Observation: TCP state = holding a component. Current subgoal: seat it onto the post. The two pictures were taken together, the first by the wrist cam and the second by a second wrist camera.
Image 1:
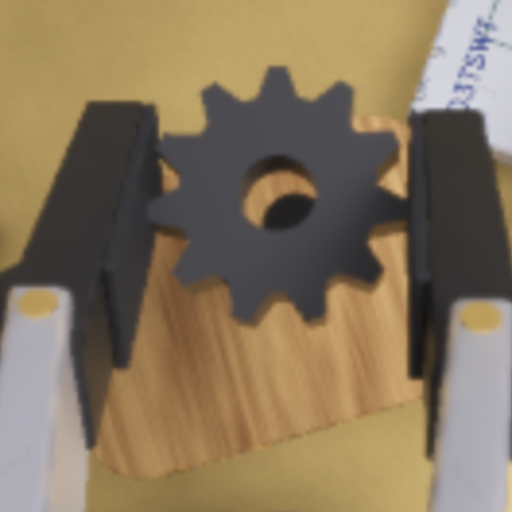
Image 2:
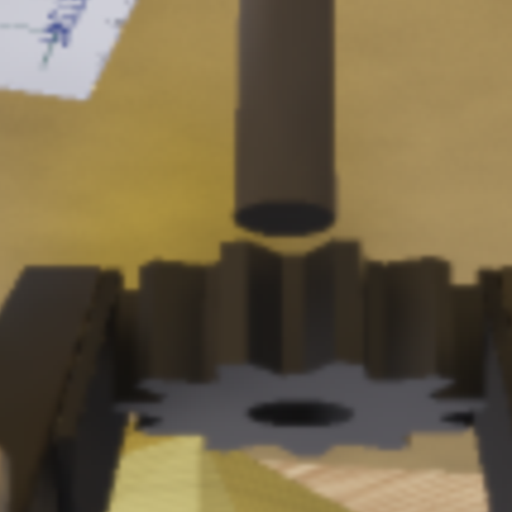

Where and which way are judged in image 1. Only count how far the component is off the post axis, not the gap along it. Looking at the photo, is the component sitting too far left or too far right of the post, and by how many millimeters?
Too far left, 1.5 mm
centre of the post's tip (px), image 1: [295, 225]
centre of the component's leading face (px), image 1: [282, 207]
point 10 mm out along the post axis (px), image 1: [292, 214]
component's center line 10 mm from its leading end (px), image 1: [278, 194]
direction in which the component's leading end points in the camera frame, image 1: [0.02, 0.22, 0.97]
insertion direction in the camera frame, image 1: [0.02, 0.22, 0.97]
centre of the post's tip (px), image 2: [284, 219]
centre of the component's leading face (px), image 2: [300, 301]
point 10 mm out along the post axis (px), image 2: [283, 318]
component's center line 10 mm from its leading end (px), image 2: [300, 402]
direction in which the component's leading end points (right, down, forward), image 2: [0.00, -0.89, 0.45]
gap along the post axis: 7.9 mm
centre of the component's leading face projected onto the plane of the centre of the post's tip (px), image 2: [300, 224]
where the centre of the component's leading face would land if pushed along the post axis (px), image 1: [284, 217]
